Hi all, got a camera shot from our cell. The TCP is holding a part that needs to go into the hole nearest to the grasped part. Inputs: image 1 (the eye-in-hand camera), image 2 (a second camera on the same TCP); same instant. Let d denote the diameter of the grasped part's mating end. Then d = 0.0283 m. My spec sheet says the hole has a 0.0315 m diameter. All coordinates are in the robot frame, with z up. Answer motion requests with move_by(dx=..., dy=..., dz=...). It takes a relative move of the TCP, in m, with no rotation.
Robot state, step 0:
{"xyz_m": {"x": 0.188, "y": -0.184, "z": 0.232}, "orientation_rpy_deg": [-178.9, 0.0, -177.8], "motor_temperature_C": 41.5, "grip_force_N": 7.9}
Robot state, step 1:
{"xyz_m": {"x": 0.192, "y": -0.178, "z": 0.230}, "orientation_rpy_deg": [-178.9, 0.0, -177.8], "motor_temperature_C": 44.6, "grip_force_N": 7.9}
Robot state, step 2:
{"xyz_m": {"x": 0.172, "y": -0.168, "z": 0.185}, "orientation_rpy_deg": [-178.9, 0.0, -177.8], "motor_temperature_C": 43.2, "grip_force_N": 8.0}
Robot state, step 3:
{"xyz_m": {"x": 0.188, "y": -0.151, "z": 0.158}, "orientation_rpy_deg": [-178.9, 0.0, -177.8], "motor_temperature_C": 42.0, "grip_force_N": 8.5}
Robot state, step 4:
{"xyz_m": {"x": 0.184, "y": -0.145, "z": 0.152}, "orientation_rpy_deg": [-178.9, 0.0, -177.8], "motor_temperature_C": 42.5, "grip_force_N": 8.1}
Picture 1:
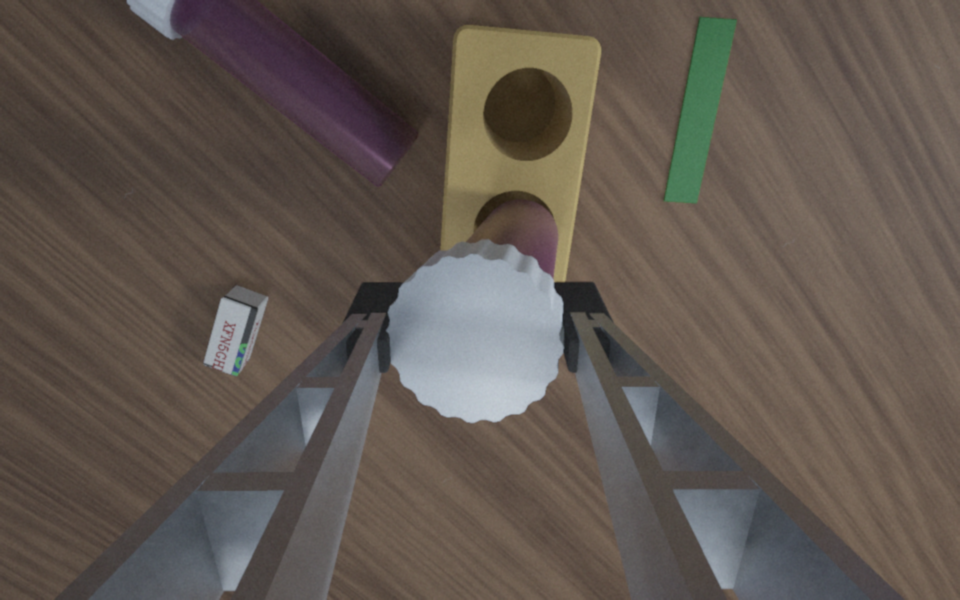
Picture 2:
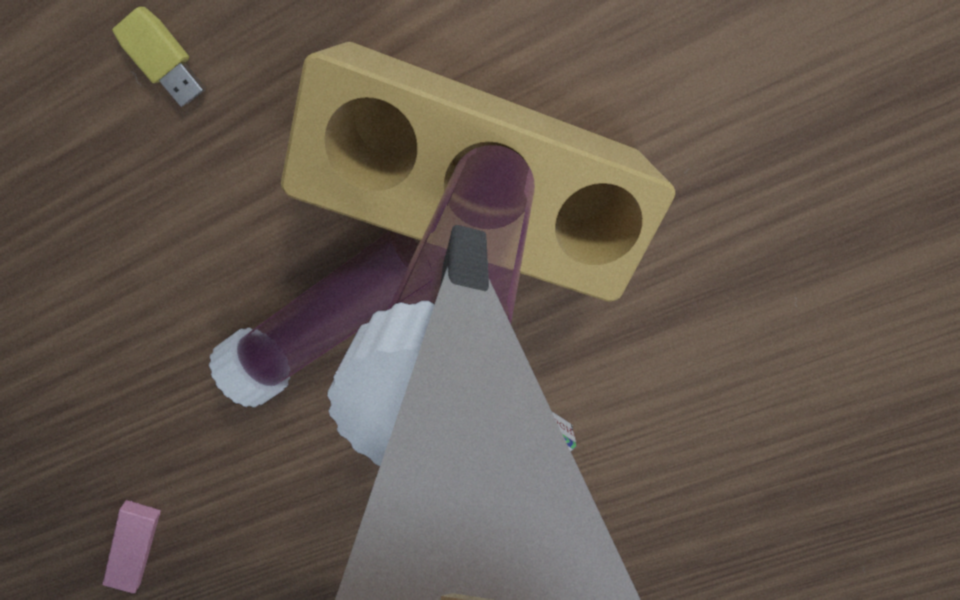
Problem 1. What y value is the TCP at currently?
-0.145 m
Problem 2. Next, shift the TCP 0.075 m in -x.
move_by(dx=-0.075, dy=0.000, dz=0.000)
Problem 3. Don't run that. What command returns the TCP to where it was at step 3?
move_by(dx=0.004, dy=-0.006, dz=0.006)
